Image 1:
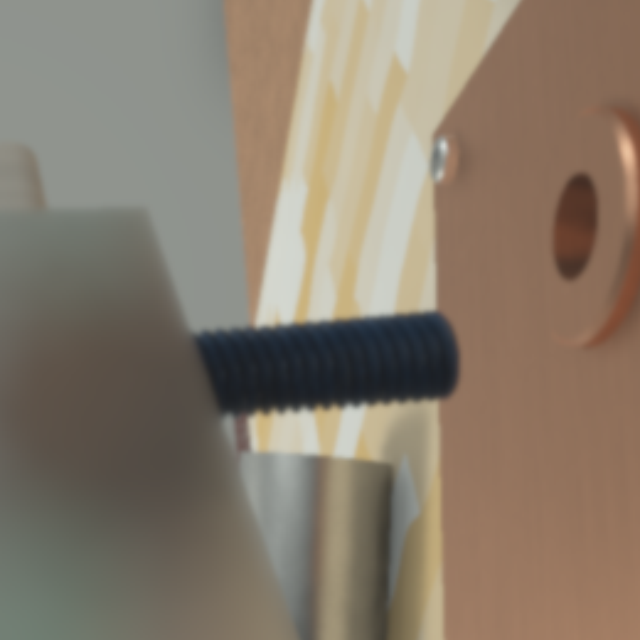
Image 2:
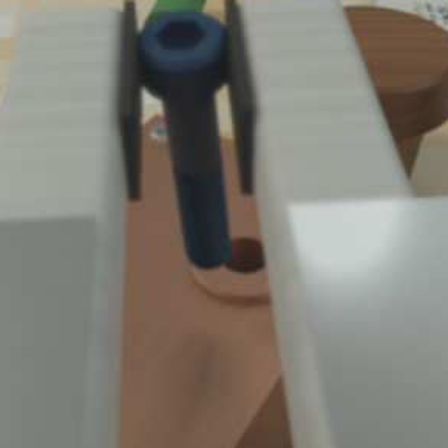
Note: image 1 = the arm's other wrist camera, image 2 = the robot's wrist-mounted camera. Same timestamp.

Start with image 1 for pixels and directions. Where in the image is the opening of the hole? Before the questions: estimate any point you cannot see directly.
(574, 226)
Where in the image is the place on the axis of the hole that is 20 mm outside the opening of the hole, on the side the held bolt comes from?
(262, 206)
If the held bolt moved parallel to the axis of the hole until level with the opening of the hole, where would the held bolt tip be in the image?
(588, 366)
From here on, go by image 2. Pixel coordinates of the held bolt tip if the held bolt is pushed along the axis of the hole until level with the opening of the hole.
(210, 302)
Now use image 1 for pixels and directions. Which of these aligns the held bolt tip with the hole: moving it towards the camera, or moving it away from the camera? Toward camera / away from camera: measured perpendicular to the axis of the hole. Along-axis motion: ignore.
away
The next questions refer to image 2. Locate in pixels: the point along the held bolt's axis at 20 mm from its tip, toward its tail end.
(194, 142)
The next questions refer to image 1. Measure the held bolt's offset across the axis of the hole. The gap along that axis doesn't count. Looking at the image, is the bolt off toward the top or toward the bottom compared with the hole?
It's off toward the bottom of the image.
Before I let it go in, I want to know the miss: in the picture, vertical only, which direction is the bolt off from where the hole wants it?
Down
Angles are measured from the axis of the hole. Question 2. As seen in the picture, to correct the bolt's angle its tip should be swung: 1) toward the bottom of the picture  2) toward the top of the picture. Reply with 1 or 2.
1
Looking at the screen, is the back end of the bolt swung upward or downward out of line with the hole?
downward
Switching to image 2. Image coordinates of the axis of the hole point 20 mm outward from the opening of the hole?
(241, 137)
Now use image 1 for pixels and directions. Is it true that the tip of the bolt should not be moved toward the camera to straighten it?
No
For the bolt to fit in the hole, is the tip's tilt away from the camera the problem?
Yes
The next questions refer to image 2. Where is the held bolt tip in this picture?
(208, 250)
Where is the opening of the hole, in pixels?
(244, 254)
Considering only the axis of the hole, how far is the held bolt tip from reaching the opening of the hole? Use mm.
8.8 mm
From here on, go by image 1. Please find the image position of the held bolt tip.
(440, 354)
